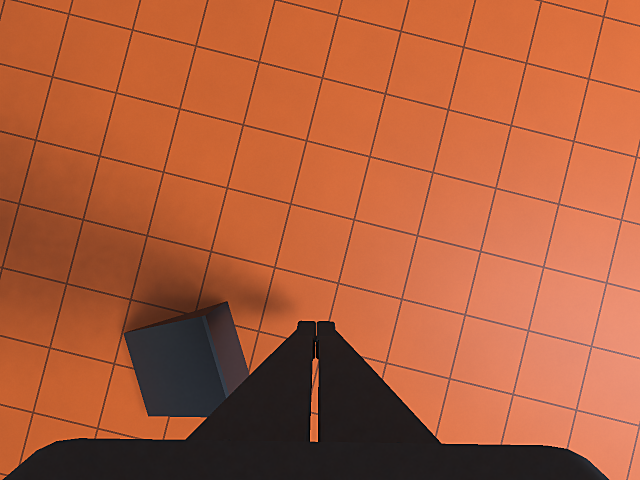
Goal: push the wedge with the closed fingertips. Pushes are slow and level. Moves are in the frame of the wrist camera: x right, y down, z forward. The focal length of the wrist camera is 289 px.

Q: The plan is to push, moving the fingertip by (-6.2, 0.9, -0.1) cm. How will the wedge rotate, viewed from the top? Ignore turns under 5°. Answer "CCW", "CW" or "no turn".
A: CCW
